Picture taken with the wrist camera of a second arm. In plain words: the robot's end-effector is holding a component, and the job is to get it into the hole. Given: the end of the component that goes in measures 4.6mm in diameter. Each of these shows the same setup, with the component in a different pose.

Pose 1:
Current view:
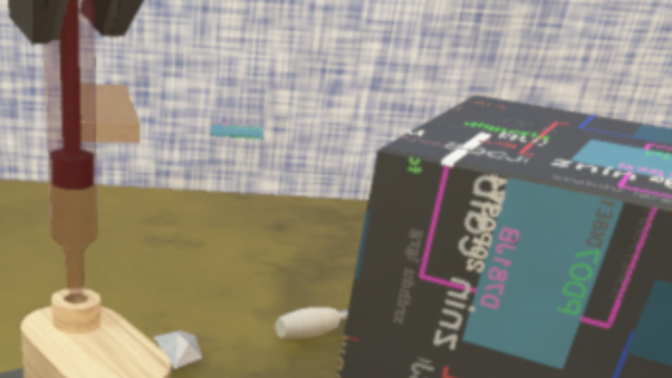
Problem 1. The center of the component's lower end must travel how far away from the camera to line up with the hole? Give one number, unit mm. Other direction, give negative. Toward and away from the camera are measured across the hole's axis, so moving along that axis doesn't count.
0.0
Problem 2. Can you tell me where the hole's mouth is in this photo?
(76, 298)
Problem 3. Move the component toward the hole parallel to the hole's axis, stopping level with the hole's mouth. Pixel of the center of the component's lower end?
(76, 298)

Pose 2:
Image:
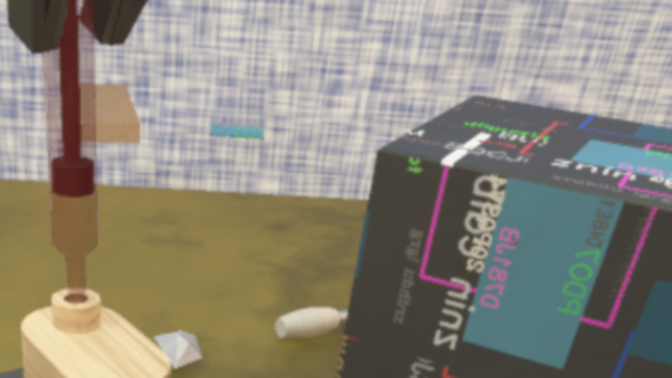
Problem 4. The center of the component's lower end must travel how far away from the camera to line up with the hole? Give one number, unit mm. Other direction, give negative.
0.3
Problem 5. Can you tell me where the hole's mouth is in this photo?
(76, 298)
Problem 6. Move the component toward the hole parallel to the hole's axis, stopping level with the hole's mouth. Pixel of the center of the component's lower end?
(76, 299)

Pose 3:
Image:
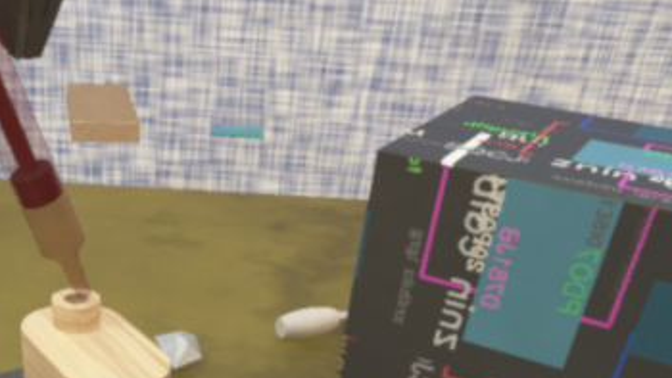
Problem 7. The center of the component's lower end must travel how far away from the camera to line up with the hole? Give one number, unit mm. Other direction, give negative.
2.8
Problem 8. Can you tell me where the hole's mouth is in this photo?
(76, 298)
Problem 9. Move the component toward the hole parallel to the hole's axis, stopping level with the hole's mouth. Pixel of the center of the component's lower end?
(84, 303)

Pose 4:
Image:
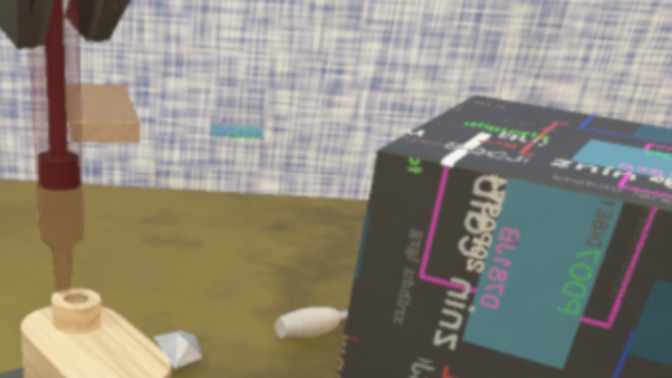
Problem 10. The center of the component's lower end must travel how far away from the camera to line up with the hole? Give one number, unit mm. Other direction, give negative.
-4.3
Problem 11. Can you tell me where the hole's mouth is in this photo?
(76, 298)
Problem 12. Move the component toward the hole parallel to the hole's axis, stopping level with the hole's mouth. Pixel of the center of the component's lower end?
(63, 290)

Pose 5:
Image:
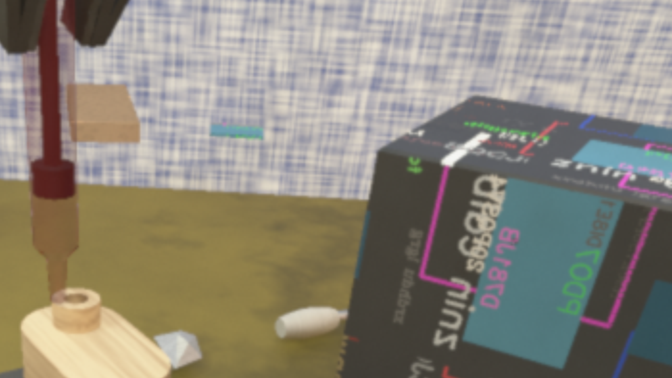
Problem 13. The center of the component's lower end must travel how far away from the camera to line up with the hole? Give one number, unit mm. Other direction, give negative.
1.3
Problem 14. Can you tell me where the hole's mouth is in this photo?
(76, 298)
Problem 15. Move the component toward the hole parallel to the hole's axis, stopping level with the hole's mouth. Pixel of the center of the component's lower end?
(58, 301)

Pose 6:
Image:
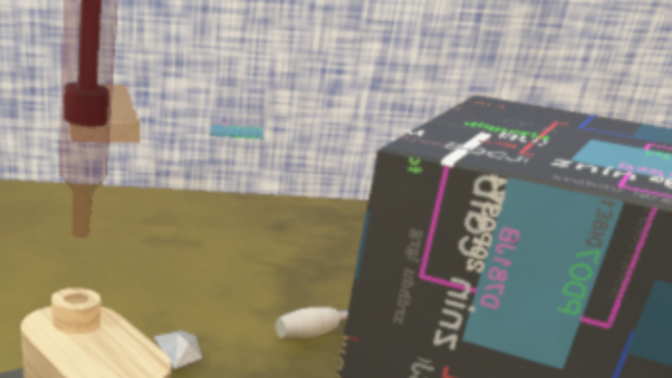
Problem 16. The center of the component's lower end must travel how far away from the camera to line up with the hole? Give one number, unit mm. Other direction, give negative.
-1.3
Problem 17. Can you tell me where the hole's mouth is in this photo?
(76, 298)
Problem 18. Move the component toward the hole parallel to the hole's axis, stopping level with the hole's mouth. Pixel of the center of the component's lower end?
(81, 296)

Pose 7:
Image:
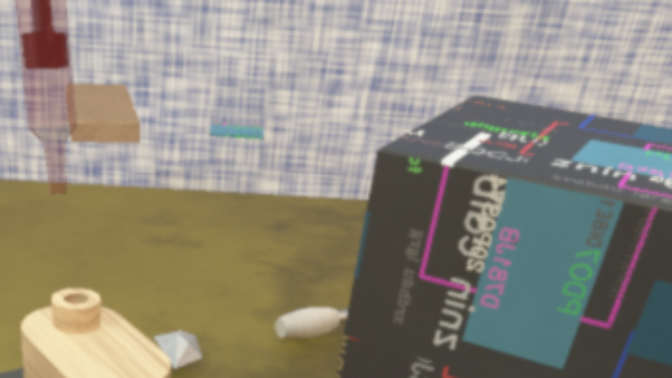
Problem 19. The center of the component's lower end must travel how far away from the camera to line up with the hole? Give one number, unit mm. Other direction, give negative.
-1.2
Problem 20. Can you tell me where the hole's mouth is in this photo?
(76, 298)
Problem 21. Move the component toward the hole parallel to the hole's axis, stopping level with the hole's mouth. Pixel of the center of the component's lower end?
(62, 296)

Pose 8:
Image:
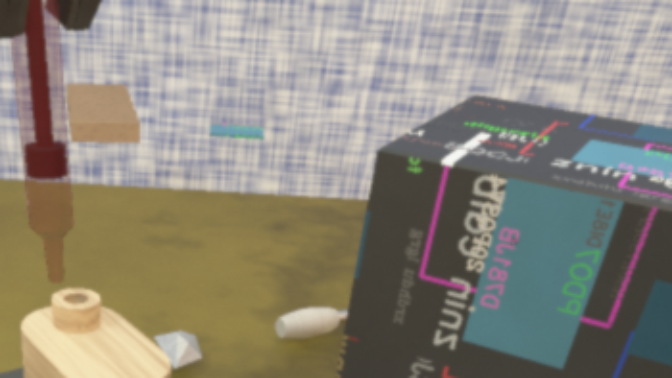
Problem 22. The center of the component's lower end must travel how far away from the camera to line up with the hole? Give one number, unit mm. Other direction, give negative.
-8.4
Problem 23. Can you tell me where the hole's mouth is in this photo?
(76, 298)
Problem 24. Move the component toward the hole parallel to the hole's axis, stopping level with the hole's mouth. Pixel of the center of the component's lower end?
(56, 283)
